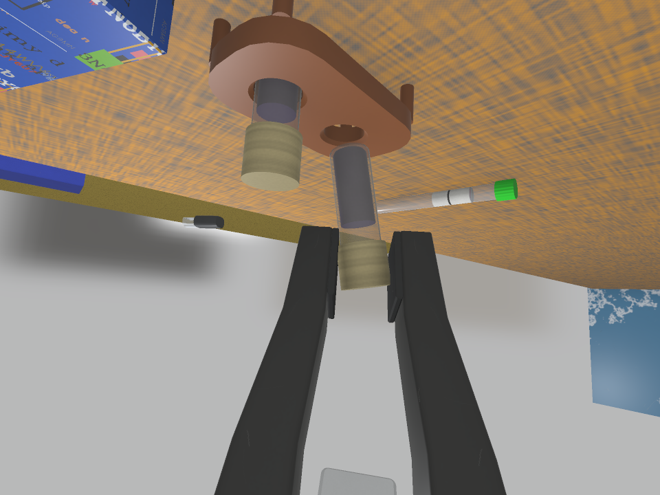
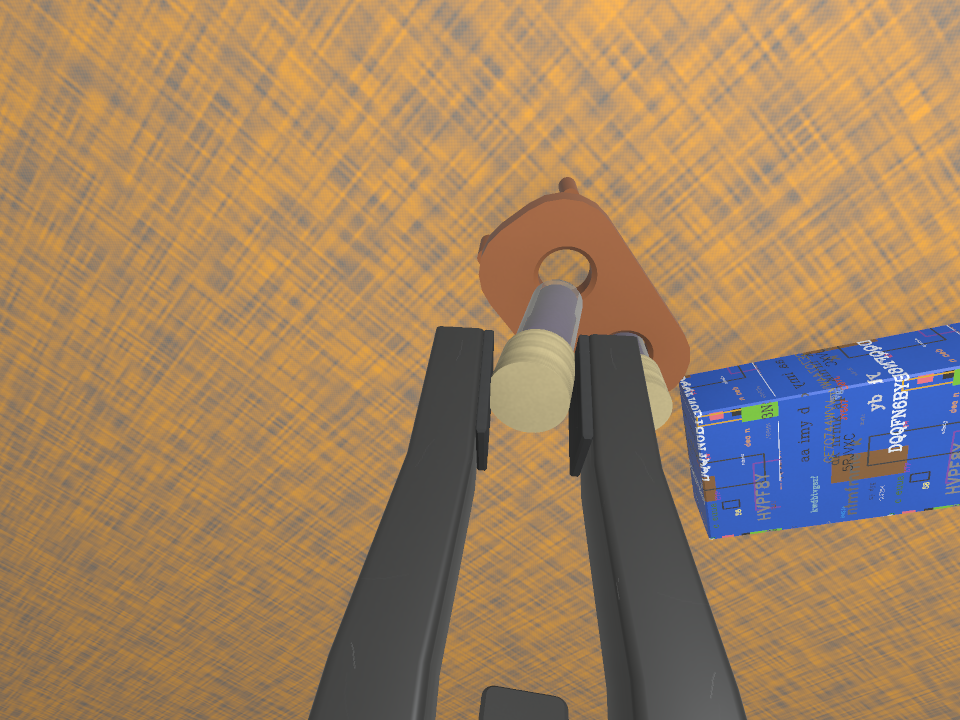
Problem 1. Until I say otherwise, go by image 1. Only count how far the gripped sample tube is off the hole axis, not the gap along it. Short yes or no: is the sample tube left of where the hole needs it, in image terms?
No

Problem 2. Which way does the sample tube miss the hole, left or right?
right

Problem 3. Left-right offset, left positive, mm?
-2 mm

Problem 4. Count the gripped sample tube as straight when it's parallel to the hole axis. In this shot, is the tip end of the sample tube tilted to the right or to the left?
It's tilted to the left.

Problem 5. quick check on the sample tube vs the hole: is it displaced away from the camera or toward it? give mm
toward the camera, 4 mm

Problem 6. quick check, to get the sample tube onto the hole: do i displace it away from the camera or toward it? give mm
away from the camera, 4 mm

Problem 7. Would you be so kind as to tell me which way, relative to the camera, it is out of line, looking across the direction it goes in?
Toward the camera
